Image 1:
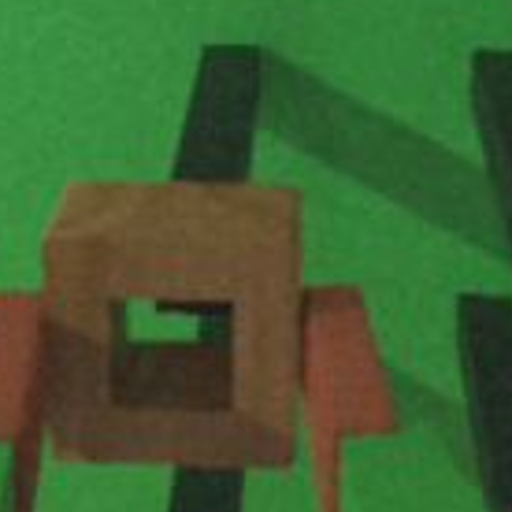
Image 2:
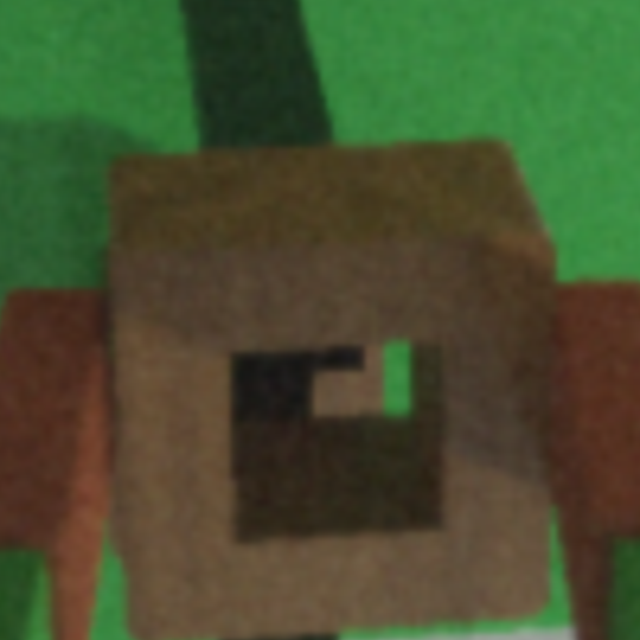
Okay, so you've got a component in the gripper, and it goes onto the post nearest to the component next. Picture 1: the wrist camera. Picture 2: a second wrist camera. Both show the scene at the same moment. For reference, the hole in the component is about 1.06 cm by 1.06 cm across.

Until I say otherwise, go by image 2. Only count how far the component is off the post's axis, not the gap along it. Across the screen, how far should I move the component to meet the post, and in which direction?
0.7 mm to the left

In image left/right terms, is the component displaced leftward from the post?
No
